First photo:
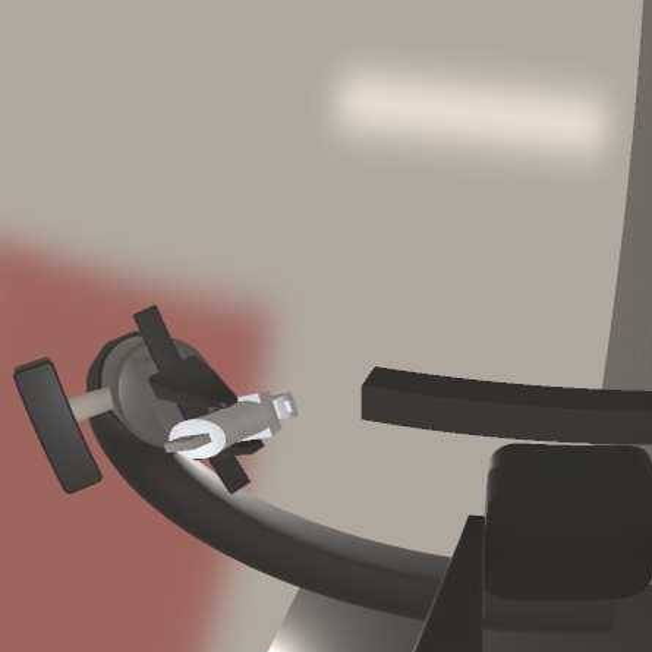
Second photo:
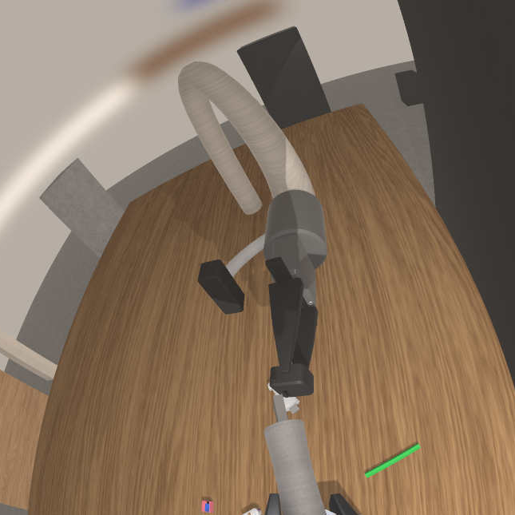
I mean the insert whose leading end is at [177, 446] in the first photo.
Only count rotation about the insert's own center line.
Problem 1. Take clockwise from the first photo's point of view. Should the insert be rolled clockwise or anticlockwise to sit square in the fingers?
Anticlockwise
